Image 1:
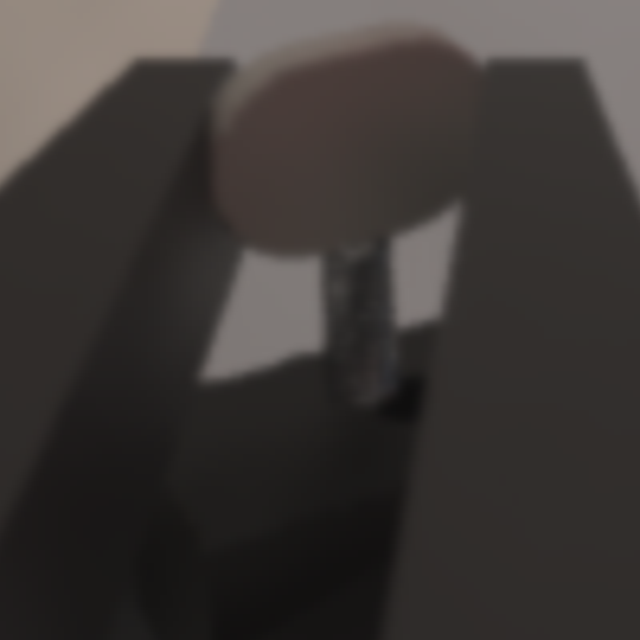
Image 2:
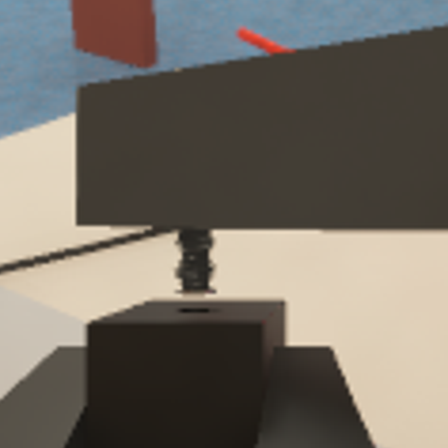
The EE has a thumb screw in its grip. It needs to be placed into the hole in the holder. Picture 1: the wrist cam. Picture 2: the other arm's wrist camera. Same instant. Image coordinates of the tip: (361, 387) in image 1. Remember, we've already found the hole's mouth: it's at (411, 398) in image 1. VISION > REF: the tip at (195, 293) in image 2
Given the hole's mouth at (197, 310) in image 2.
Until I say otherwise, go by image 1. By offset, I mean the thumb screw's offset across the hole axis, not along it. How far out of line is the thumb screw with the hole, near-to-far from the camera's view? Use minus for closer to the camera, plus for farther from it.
-2 mm

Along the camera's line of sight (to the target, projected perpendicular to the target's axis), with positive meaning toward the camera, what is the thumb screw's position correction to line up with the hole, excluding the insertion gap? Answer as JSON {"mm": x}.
{"mm": -2}
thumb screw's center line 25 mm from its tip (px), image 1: (347, 42)
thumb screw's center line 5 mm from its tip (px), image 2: (195, 249)
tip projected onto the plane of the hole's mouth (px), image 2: (195, 312)
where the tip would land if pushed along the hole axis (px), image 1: (362, 415)

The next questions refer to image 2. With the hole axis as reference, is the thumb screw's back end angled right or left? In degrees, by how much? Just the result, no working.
0 degrees
